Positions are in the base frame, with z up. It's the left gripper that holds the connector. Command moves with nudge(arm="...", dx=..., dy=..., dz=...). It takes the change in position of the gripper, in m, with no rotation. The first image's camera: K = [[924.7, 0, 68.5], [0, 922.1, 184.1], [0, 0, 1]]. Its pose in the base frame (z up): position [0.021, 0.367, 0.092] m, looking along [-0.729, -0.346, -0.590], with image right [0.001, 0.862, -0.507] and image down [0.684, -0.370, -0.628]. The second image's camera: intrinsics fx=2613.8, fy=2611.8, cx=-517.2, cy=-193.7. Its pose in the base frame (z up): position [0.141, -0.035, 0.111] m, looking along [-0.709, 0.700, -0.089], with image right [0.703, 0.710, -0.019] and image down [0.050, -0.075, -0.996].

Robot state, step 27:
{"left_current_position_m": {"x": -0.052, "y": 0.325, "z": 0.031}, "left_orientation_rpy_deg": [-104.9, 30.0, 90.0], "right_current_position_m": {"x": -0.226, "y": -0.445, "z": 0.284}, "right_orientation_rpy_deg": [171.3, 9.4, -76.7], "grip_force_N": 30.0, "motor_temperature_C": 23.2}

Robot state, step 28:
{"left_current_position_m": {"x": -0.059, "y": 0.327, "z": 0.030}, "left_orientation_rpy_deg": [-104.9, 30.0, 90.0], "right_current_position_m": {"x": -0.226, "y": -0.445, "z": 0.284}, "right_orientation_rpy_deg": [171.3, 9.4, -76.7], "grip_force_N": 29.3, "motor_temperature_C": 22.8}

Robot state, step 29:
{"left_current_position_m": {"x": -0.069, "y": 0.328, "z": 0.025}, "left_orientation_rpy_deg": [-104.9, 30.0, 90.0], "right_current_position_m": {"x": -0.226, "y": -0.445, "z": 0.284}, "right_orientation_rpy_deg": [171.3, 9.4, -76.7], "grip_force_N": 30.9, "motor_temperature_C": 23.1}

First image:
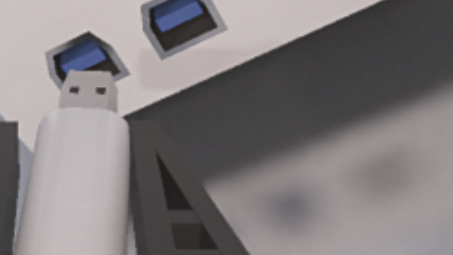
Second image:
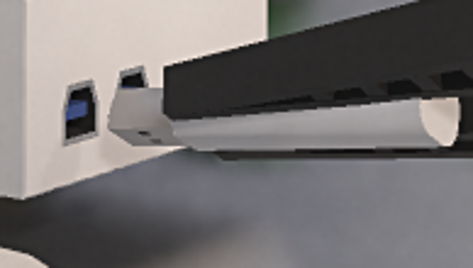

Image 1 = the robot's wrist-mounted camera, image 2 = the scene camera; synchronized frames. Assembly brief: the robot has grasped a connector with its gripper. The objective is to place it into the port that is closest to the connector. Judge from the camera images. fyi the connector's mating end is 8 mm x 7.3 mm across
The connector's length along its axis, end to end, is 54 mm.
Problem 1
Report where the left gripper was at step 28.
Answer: {"x": -0.059, "y": 0.327, "z": 0.030}
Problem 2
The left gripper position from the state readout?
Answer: {"x": -0.069, "y": 0.328, "z": 0.025}
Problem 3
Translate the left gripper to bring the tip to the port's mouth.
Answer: nudge(arm="left", dx=-0.007, dy=-0.001, dz=0.000)
